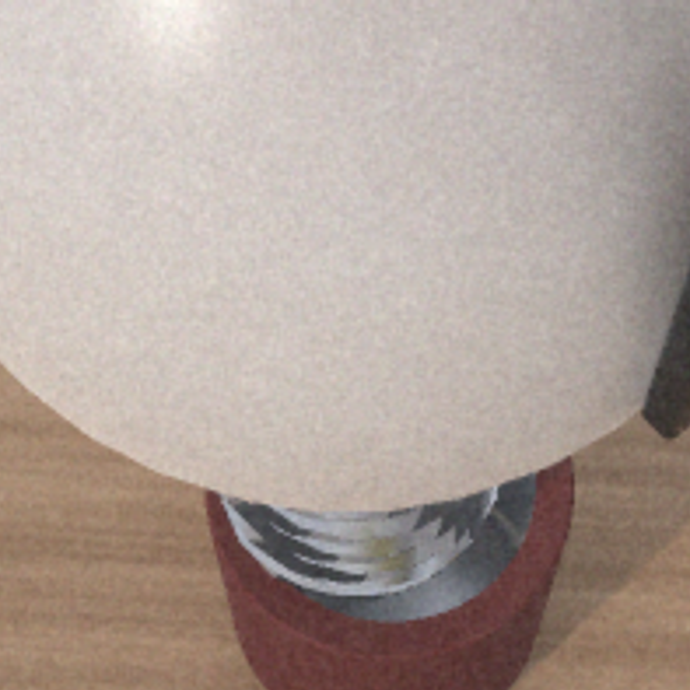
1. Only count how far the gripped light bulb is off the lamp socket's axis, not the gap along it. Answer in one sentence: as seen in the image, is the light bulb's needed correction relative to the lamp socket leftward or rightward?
Its needed correction is rightward.
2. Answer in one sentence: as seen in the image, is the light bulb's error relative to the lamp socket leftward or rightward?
Its error is leftward.
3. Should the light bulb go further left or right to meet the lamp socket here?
right
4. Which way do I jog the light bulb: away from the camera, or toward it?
toward
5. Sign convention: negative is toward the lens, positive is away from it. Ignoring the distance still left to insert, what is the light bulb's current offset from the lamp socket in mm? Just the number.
1
